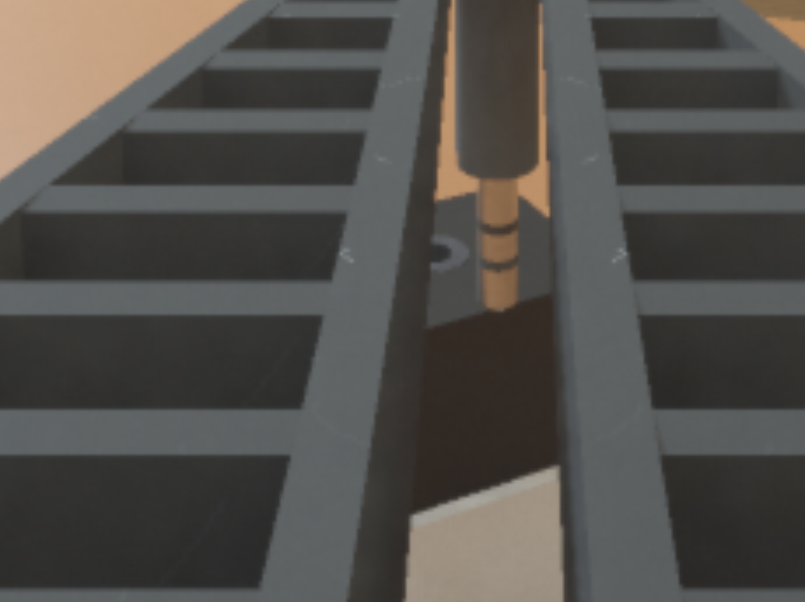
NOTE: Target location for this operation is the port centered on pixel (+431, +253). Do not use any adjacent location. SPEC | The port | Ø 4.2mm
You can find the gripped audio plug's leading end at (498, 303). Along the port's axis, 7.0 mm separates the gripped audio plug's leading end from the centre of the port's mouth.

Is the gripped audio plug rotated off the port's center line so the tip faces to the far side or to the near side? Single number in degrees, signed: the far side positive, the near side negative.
2.7
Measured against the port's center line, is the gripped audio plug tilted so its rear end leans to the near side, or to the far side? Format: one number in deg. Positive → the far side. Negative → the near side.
-2.7
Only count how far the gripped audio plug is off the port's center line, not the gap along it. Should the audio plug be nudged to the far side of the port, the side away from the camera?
Yes
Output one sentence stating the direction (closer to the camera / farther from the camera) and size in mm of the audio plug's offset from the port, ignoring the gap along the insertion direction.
The audio plug is 22 mm closer to the camera.
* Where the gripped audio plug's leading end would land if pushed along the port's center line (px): (498, 375)
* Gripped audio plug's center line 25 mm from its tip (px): (497, 43)
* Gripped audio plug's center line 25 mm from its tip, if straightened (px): (497, 37)
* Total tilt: 2.8°
